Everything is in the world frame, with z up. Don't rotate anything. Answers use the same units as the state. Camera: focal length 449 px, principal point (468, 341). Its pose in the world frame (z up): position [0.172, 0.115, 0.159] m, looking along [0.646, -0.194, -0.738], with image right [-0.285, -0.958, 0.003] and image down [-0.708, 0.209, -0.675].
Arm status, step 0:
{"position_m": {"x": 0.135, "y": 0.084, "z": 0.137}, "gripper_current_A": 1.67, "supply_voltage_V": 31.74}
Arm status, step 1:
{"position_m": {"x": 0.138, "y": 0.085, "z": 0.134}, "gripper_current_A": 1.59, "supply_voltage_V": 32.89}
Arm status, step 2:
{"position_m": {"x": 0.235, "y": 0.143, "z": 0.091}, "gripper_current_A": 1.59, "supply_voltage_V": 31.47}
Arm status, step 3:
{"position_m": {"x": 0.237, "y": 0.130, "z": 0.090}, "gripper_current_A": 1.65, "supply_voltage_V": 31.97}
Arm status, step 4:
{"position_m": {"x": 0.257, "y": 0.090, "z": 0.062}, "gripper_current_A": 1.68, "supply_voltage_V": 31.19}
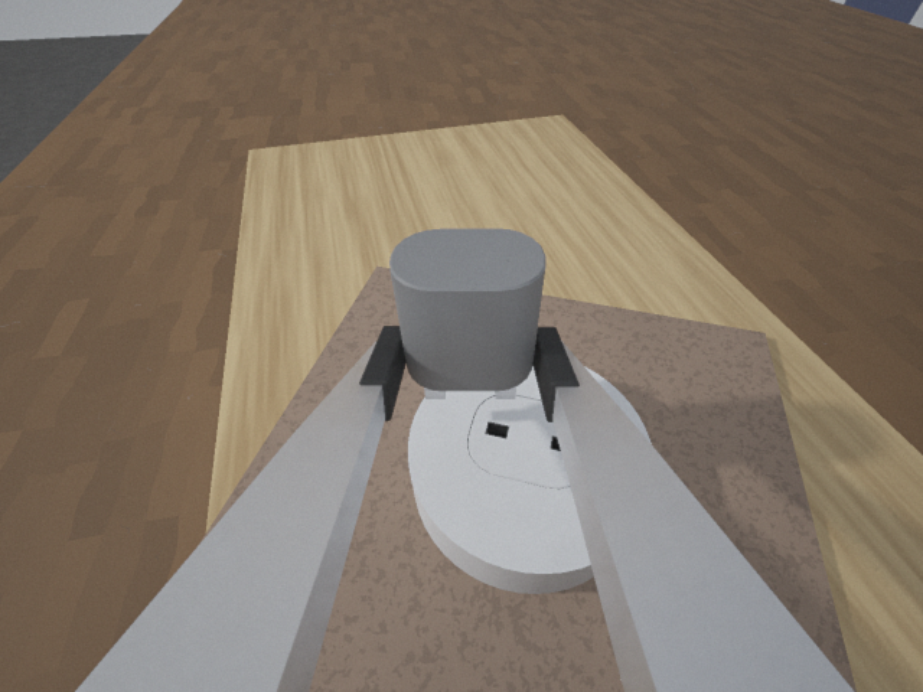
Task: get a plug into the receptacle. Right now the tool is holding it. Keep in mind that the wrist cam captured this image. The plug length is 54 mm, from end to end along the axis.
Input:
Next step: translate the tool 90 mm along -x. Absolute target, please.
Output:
{"x": 0.167, "y": 0.090, "z": 0.062}
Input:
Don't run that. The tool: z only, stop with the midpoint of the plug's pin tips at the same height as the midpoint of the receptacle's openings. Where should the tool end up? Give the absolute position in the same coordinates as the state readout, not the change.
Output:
{"x": 0.257, "y": 0.090, "z": 0.047}
